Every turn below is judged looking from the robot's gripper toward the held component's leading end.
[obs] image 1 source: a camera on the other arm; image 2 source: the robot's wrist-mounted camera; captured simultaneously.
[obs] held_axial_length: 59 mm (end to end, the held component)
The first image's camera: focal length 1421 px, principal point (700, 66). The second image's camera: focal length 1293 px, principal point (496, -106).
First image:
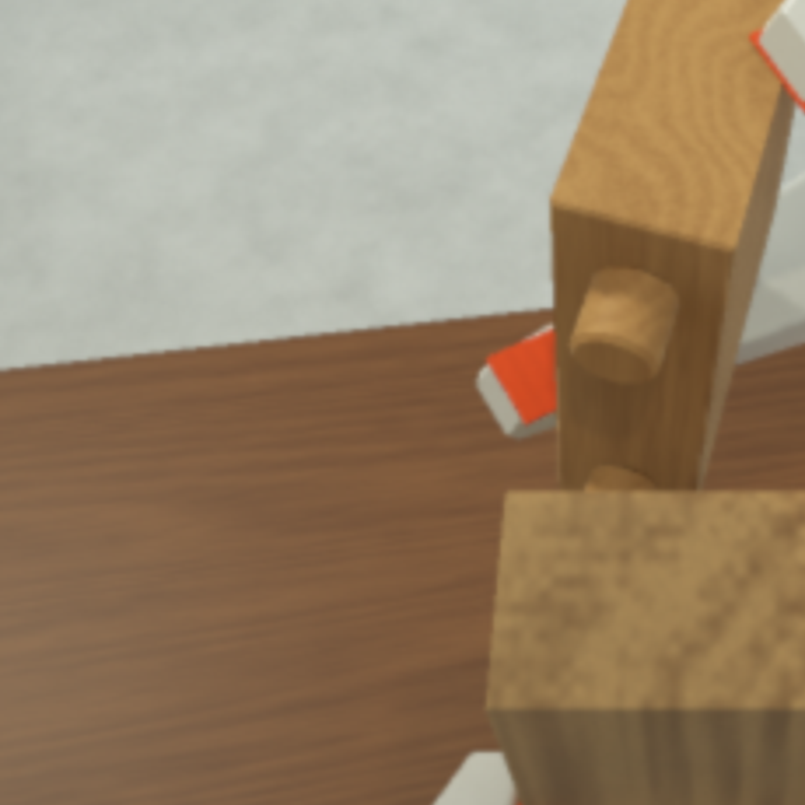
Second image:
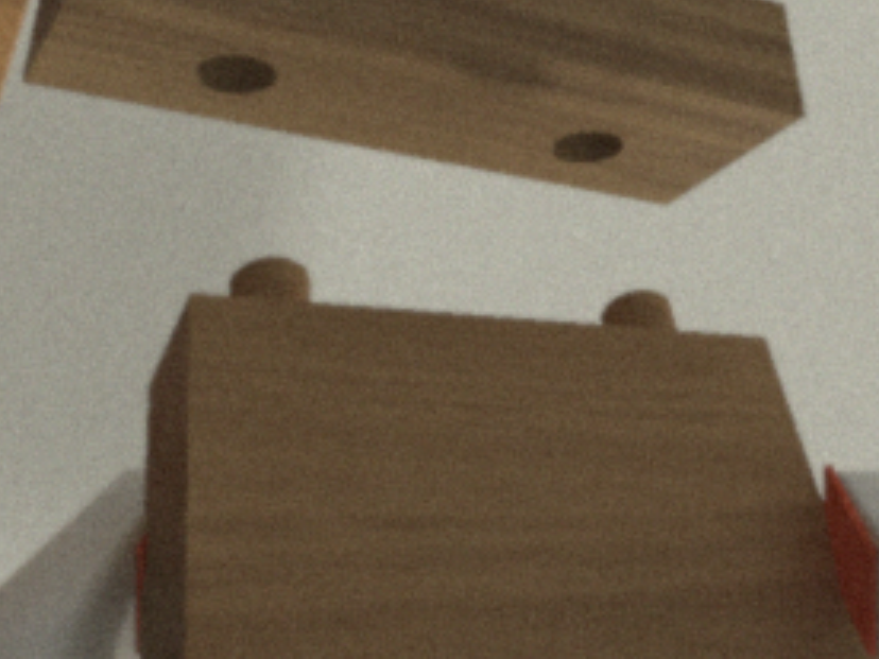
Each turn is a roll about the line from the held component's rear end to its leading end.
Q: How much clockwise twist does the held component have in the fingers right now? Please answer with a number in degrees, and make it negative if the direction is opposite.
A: +23

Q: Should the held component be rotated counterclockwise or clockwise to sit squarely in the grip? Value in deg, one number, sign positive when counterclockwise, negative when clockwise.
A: +23
